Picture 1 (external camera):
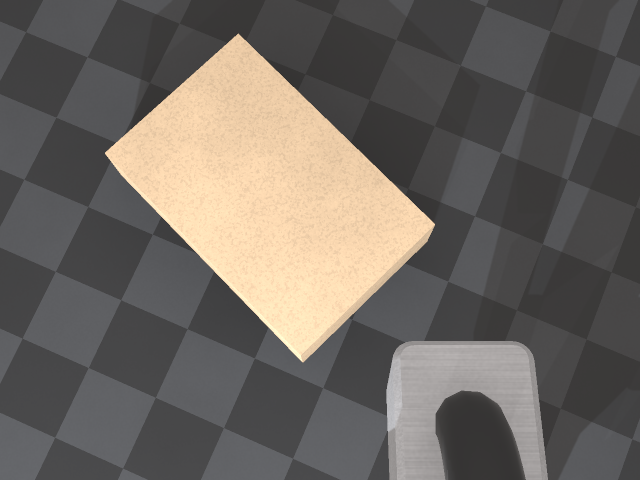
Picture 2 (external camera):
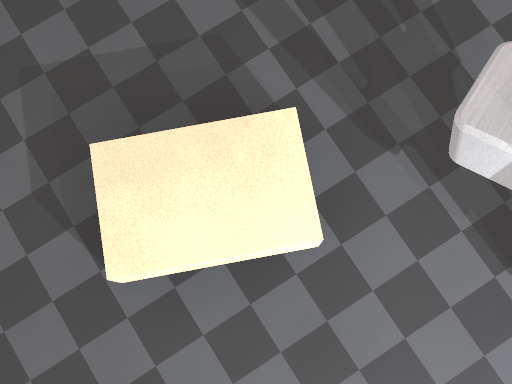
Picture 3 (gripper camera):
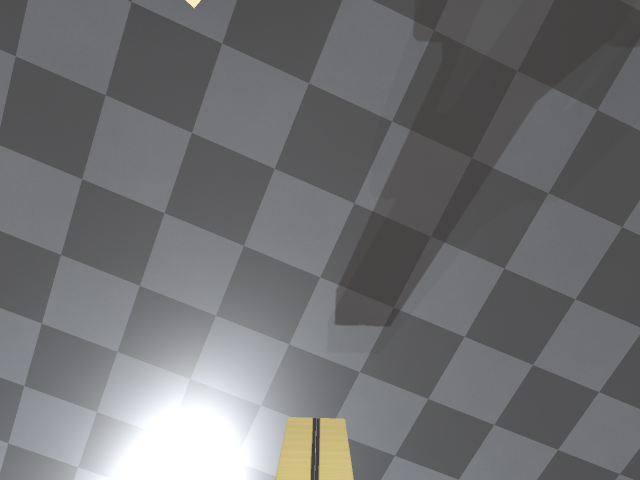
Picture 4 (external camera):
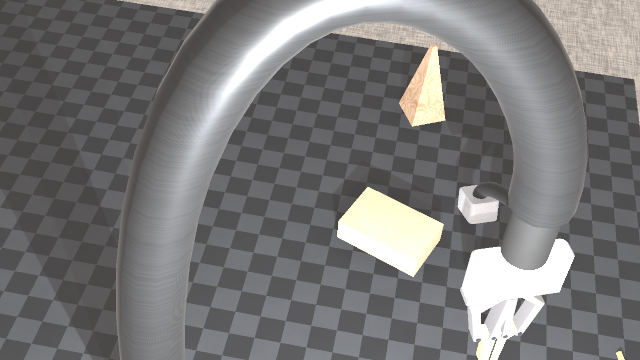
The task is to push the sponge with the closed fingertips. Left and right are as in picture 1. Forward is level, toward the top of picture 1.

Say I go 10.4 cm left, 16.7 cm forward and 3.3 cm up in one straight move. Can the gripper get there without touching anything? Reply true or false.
true
